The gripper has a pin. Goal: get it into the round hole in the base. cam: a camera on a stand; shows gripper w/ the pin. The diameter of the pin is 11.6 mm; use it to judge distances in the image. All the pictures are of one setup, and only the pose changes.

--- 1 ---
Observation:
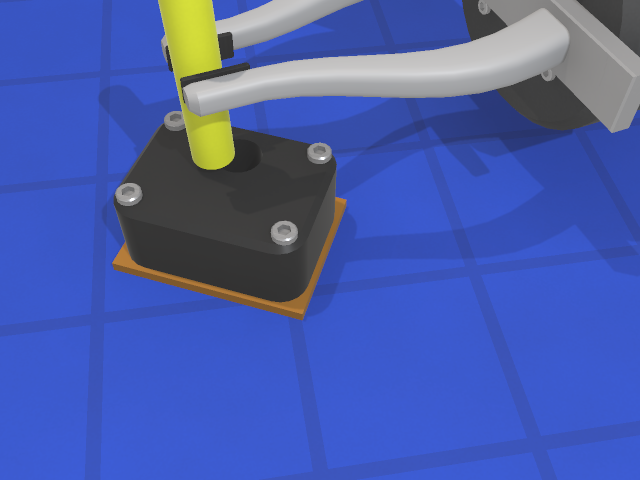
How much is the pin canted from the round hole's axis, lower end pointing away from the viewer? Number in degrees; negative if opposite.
1
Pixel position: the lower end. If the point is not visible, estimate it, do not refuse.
(214, 157)
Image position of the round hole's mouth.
(238, 155)

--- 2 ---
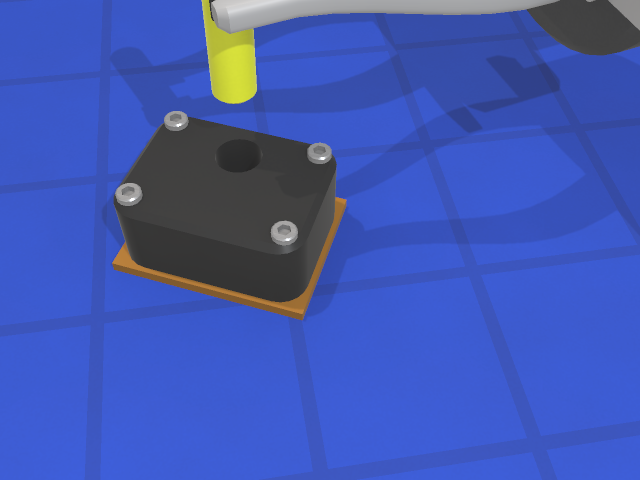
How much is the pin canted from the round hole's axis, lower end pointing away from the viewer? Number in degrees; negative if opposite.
-2
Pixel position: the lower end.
(234, 93)
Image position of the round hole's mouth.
(238, 155)

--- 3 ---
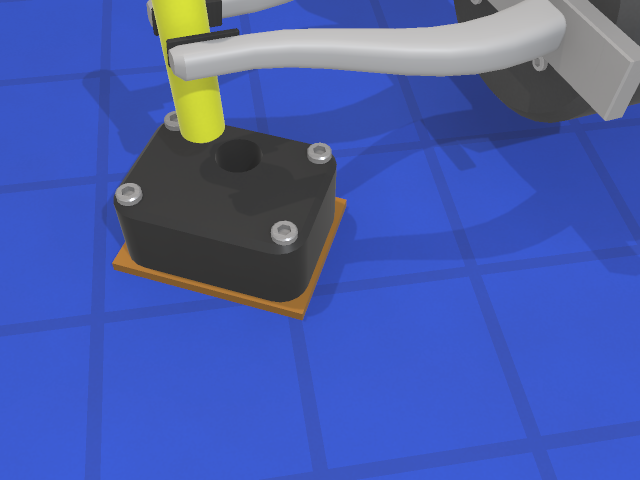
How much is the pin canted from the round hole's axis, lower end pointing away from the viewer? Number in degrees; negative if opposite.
-1
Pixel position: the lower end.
(203, 132)
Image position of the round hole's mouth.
(238, 155)

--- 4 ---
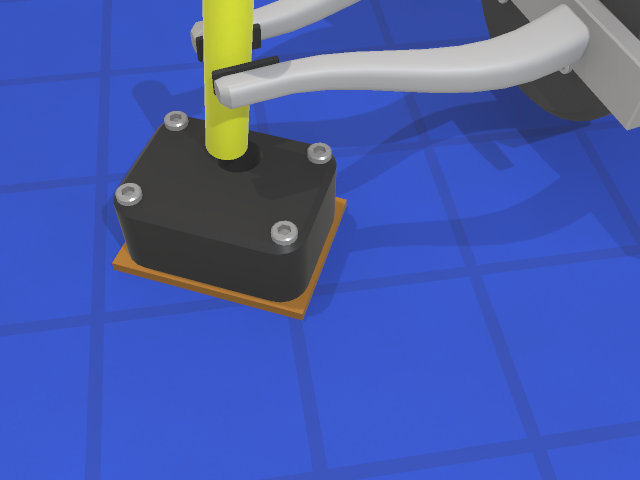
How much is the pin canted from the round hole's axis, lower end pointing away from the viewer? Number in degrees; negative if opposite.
3
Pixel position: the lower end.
(226, 148)
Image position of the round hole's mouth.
(238, 155)

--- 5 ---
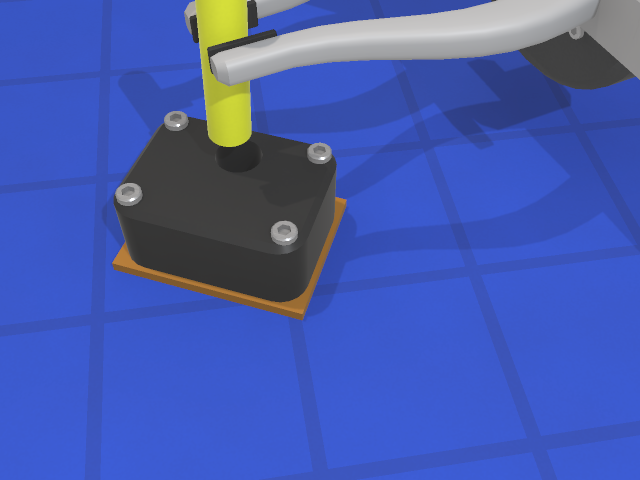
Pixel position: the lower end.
(230, 135)
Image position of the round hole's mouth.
(238, 155)
